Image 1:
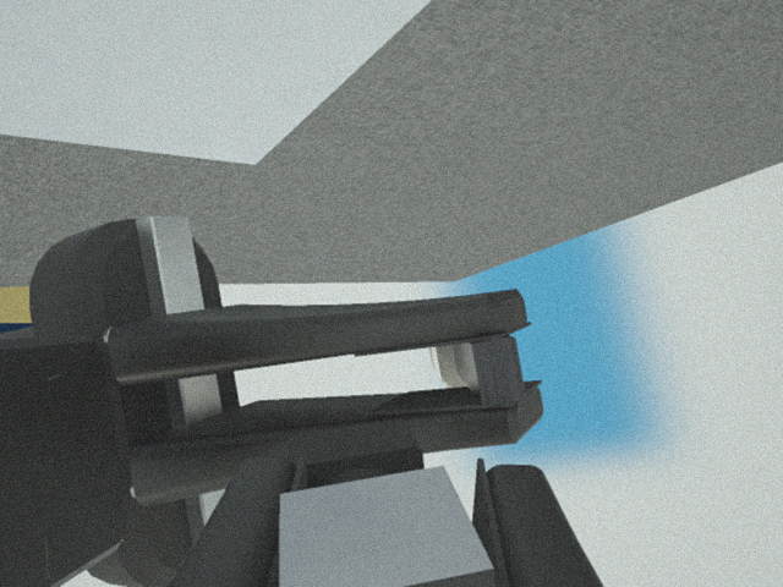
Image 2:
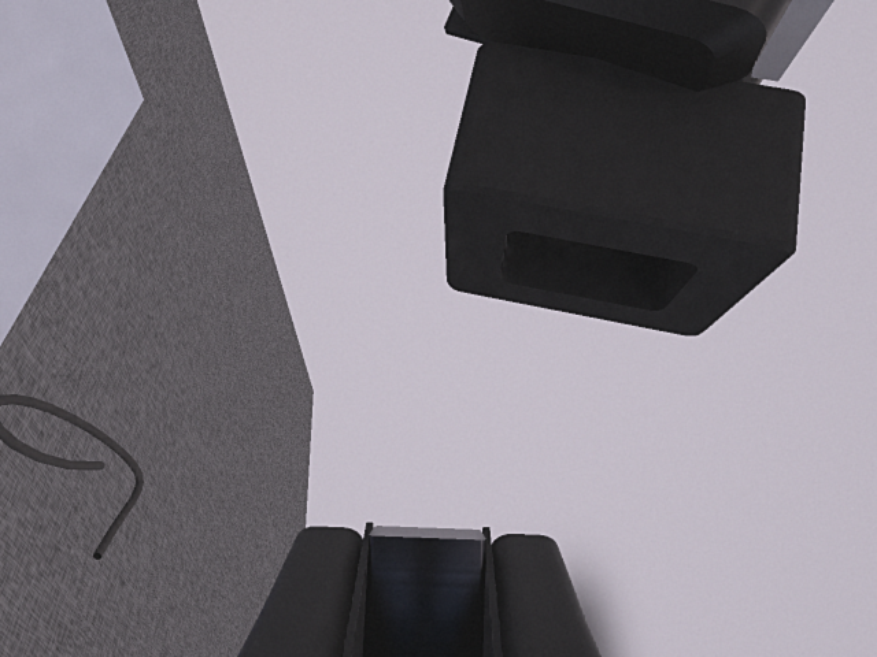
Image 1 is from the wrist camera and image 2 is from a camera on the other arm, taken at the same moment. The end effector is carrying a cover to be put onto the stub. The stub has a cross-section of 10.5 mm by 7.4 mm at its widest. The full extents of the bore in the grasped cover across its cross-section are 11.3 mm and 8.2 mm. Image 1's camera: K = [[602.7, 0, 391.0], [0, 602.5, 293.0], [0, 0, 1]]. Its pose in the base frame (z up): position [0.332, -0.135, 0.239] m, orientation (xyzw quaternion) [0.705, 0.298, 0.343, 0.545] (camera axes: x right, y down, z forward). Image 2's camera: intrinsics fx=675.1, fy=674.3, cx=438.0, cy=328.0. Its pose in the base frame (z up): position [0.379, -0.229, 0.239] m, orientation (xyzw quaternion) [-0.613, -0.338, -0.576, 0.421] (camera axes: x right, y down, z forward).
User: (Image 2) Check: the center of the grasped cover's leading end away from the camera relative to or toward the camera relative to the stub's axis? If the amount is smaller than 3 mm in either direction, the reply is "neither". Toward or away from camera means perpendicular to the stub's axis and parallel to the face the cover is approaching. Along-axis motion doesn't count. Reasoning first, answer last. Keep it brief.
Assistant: Image 2: leading end at x=590, y=274, stub at x=427, y=532
Image 1: leading end at x=355, y=493, stub at x=499, y=371
Let g be the gap along the axis, d the offset away from image 2's camera, and s the offset to the right in image 2
s ≈ 11.8 mm
In image 2 it looks 16.1 mm out along the axis: 0.99 g + 0.12 d - 0.01 s = 16.1
In image 1 it looks -5.6 mm out along the axis: 0.21 g + 0.74 d + 0.64 s = -5.6
Solving: g = 19.2 mm, d = -23.2 mm
=> toward
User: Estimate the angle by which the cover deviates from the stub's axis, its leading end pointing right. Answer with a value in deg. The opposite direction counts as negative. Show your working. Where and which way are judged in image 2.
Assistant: Leading end at x=590, y=274
10 mm back along its center line: x=612, y=140
If it were straight, that would be at x=590, y=126
The difference has a component of 25.4 px right
At about 15.21 px/mm, that's 25.4 / 15.21 = 1.7 mm
Its back end leans asin(1.7 / 10) = 10° that way, so its leading end points left
=> -10
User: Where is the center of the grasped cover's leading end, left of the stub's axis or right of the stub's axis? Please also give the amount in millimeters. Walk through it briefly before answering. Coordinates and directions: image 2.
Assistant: Leading end at x=590, y=274, stub at x=427, y=532
Gap along the axis ≈ 19.2 mm
Pushed straight on, it lands at x=590, y=592
Its miss has a component of 155.0 px right
Scale that way ≈ 13.17 px/mm
Offset = 155.0 / 13.17 = 11.8 mm
=> right, 11.8 mm
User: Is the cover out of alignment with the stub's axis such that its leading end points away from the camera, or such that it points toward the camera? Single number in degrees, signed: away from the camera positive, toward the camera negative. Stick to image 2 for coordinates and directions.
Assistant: -9
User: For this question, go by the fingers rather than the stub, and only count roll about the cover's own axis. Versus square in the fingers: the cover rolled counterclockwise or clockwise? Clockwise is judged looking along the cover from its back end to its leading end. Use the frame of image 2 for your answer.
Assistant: counterclockwise
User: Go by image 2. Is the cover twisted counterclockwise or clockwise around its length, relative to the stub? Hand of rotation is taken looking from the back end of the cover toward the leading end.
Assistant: clockwise
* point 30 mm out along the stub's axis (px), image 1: x=544, y=404
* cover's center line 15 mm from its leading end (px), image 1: x=369, y=560
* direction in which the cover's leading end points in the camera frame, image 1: [-0.15, -0.15, 0.98]
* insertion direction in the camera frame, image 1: [0.01, 0.00, 1.00]
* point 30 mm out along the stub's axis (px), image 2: x=439, y=226
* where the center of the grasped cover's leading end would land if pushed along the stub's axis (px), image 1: x=363, y=455
